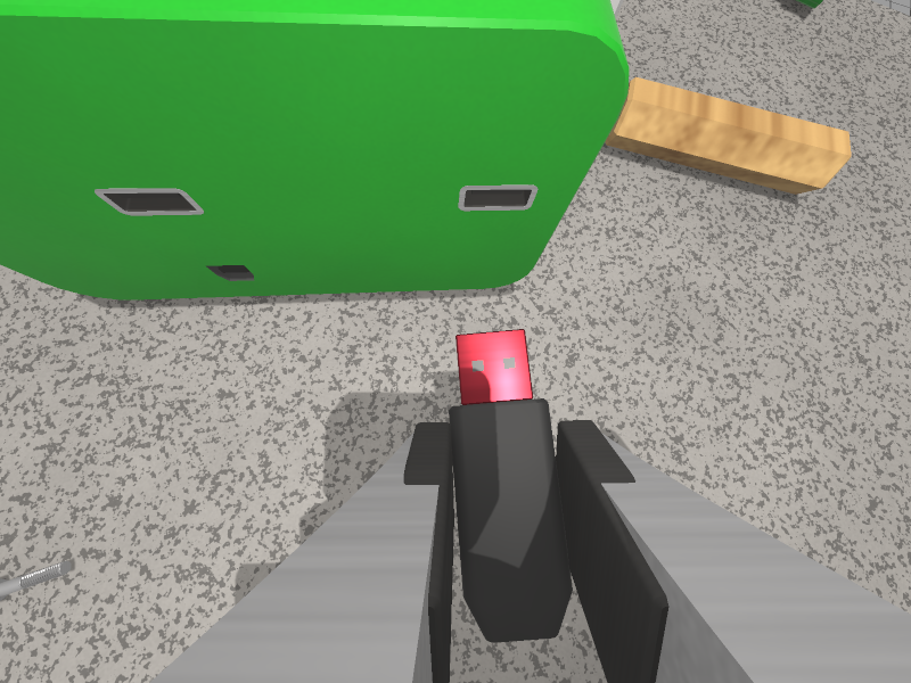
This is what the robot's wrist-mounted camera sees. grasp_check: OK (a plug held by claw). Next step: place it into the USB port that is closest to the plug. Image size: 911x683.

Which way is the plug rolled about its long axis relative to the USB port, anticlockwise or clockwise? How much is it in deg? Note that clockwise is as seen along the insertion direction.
Anticlockwise, 6 deg
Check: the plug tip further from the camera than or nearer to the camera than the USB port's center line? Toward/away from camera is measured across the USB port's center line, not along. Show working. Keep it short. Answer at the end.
Leading end at (489, 334), USB port at (497, 198)
Gap along the axis ≈ 25.6 mm
Pushed straight in, it lands at (477, 211)
Its miss has a component of 10.0 px further from the camera
Scale that way ≈ 3.34 px/mm
Offset = 10.0 / 3.34 = 3.0 mm
=> Further
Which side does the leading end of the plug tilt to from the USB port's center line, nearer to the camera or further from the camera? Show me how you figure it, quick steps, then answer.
If it were straight, the plug would be seen about 73° from end-on
It's seen about 79° from end-on
Its rear end leans 79 - 73 = 6° further from the camera, so its leading end points nearer to the camera
=> Nearer
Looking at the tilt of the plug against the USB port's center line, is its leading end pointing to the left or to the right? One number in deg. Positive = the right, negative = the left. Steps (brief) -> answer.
Leading end at (489, 334)
30 mm back along its center line: (508, 515)
If it were straight, that would be at (507, 520)
The difference has a component of 0.8 px to the right
At about 6.39 px/mm, that's 0.8 / 6.39 = 0.1 mm
Its rear end leans asin(0.1 / 30) = 0° that way
=> 0
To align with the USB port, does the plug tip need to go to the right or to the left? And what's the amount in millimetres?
Right, 4.0 mm
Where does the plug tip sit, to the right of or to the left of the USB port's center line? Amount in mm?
Left, 4.0 mm
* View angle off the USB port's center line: 52 deg
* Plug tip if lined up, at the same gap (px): (511, 326)
